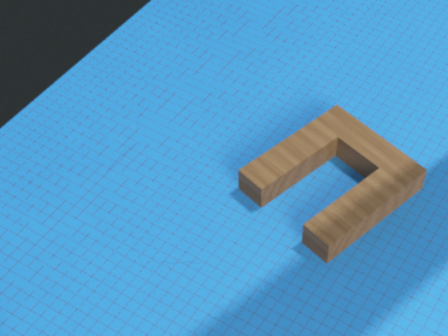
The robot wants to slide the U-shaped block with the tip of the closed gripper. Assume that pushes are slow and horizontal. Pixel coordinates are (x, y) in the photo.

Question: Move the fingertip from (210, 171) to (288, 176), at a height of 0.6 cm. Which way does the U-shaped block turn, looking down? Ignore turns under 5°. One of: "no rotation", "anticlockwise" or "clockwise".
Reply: anticlockwise
